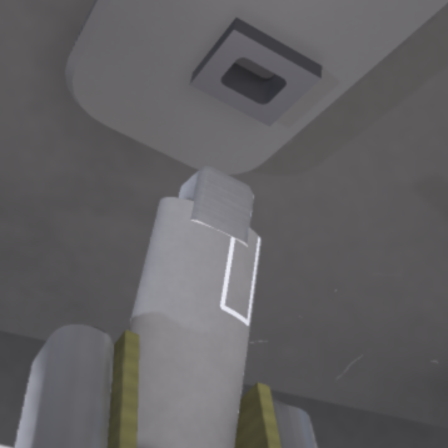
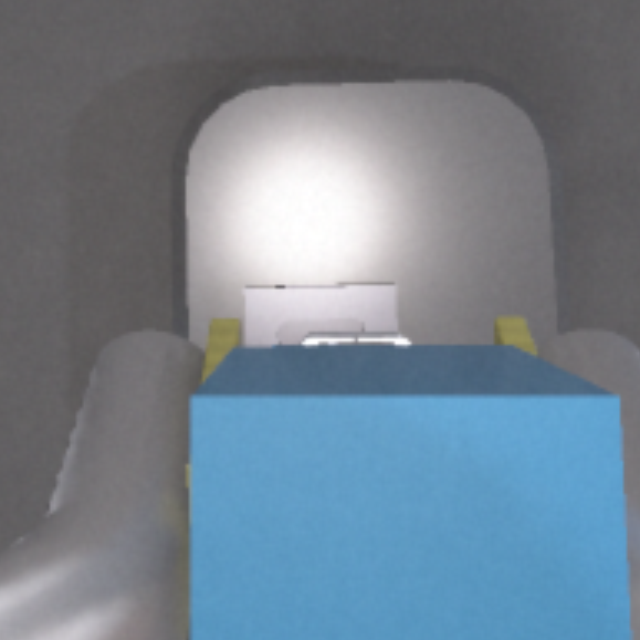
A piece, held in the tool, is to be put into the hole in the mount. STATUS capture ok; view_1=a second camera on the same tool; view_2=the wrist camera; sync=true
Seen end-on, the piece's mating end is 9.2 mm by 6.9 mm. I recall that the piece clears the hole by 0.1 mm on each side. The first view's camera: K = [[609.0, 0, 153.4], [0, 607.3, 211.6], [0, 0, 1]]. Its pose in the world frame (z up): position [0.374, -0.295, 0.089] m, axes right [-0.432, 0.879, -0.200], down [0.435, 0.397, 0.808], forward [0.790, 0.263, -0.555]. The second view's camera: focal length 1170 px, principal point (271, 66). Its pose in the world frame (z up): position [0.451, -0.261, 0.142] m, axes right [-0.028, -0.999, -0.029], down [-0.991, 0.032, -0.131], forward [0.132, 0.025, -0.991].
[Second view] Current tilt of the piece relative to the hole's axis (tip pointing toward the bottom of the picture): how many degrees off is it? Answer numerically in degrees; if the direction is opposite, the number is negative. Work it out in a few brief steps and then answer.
Tip at (352, 369)
50 mm back along its center line: (386, 478)
If it were straight, that would be at (395, 505)
The difference has a component of 26.7 px toward the top of the picture
At about 22.38 px/mm, that's 26.7 / 22.38 = 1.2 mm
Its back end leans asin(1.2 / 50) = 1° that way, so its tip points toward the bottom of the picture
So: 1
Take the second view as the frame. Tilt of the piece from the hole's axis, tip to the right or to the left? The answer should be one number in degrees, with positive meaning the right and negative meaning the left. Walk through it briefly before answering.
Tip at (352, 369)
50 mm back along its center line: (386, 478)
If it were straight, that would be at (395, 505)
The difference has a component of 8.5 px to the left
At about 21.59 px/mm, that's 8.5 / 21.59 = 0.4 mm
Its back end leans asin(0.4 / 50) = 0° that way
So: 0
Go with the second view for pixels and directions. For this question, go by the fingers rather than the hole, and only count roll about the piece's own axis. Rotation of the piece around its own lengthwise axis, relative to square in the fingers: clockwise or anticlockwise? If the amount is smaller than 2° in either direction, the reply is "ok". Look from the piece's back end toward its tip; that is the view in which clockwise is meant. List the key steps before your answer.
Across its tip, its midline runs from (308, 369) to (397, 369)
Square in the fingers, that would run from (308, 369) to (397, 369)
So it's rolled about 0°
So: ok
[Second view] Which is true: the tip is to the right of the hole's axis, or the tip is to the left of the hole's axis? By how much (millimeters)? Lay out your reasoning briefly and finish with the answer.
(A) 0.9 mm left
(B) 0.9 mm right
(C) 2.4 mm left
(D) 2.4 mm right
Tip at (352, 369), hole at (322, 352)
Gap along the axis ≈ 22.5 mm
Pushed straight in, it lands at (344, 343)
Its miss has a component of 22.5 px to the right
Scale that way ≈ 9.3 px/mm
Offset = 22.5 / 9.3 = 2.4 mm
So: D
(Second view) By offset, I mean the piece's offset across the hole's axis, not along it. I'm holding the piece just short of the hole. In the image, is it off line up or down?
up
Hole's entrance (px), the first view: (253, 81)
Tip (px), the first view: (218, 185)
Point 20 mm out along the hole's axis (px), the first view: (238, 175)
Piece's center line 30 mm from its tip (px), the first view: (180, 388)
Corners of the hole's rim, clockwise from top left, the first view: (240, 54), (290, 81), (264, 106), (217, 81)
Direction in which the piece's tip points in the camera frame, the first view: [0.20, -0.82, 0.53]
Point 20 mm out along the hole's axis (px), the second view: (325, 377)
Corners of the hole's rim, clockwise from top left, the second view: (277, 320), (364, 318), (367, 385), (279, 387)
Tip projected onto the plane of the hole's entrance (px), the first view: (237, 78)
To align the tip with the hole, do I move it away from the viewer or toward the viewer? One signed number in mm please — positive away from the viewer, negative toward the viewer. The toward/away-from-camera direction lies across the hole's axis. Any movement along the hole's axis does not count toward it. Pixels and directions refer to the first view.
0.2
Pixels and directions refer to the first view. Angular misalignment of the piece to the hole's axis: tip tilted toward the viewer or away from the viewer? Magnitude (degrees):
Toward, 1°
